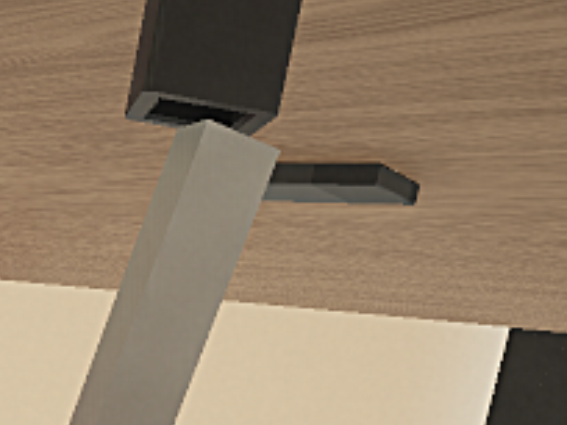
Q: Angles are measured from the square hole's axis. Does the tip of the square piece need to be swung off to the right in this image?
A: No.
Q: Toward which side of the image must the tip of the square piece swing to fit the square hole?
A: Left
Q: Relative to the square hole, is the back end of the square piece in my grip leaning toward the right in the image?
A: No
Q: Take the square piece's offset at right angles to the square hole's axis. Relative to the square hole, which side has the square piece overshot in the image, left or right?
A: Right
